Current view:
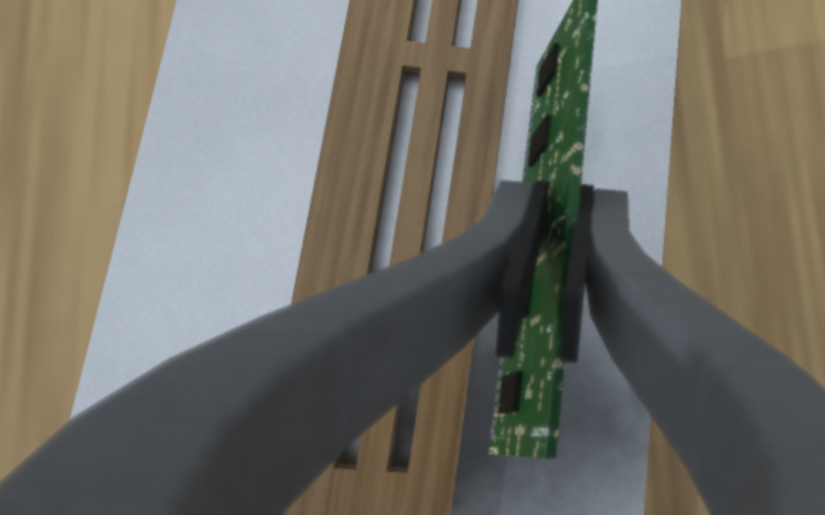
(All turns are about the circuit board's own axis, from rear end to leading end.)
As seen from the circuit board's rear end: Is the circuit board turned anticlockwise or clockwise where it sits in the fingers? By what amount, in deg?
0.7° anticlockwise
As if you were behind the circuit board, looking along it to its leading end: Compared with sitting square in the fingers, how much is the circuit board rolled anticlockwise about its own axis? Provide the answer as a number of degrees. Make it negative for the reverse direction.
0.7
